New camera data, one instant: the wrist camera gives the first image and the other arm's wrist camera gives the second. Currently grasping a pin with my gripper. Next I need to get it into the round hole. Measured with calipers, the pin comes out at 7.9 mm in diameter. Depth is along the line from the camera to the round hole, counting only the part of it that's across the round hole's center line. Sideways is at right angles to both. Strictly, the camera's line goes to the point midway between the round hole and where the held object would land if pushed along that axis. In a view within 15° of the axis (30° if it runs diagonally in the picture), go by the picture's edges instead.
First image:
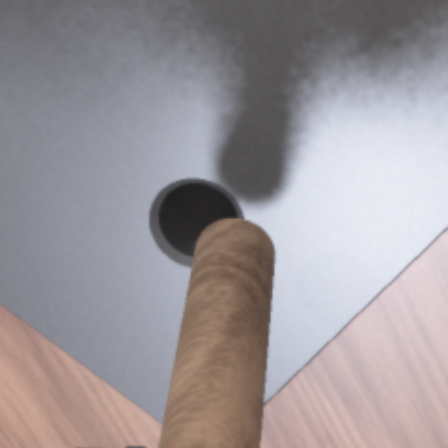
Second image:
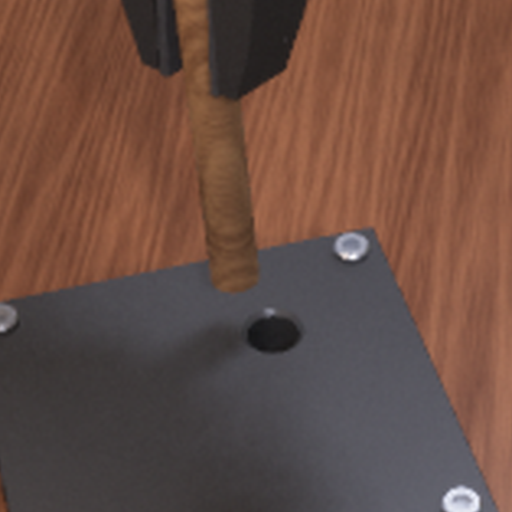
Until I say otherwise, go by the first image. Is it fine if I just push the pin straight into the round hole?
No. Swing the pin's back end 5° left, pivoting on its tip. Move the pin 4.7 mm left and 3.8 mm away from the camera. Then push it straight in.
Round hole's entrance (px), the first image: x=197, y=224
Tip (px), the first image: x=235, y=254
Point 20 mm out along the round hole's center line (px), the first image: x=160, y=313
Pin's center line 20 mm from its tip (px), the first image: x=220, y=363
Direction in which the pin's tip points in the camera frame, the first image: [0.03, -0.60, 0.80]
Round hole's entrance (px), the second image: x=273, y=330
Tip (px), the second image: x=235, y=277
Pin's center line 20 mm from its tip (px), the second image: x=223, y=176
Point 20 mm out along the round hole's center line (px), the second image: x=269, y=241
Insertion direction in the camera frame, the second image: [0.00, 0.65, 0.76]
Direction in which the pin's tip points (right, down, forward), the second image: [0.05, 0.70, 0.71]
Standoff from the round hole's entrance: 10.7 mm
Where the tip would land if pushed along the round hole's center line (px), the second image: x=238, y=323
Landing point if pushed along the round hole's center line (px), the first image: x=250, y=210

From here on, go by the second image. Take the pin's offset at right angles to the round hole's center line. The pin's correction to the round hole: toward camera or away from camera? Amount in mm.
Toward camera, 1.9 mm.
